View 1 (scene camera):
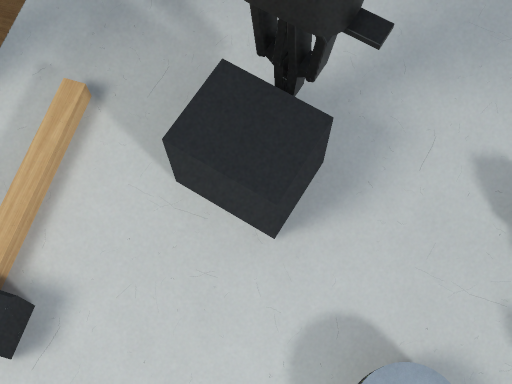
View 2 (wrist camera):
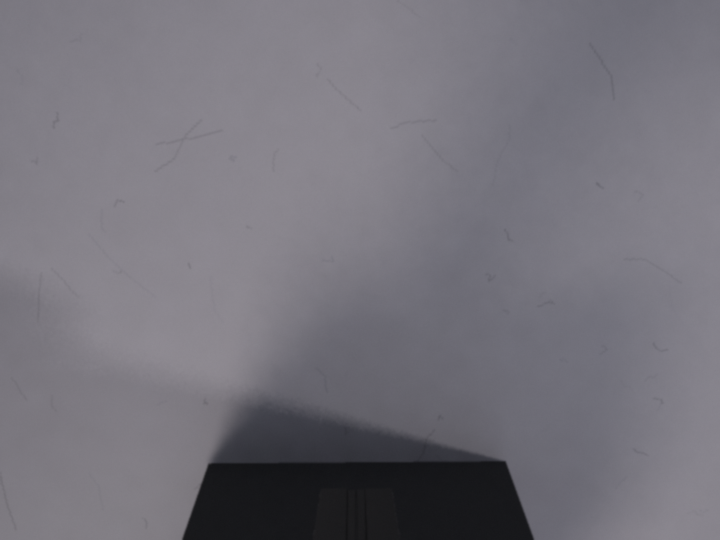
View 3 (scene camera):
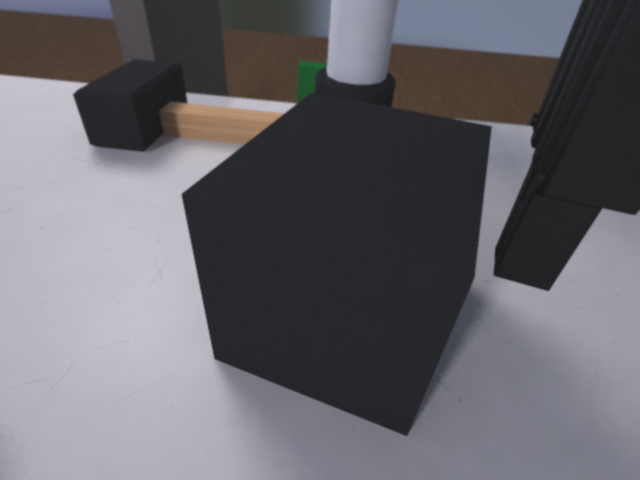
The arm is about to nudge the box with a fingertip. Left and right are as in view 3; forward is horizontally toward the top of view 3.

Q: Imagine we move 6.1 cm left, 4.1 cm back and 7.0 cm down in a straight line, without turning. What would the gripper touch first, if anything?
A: The box
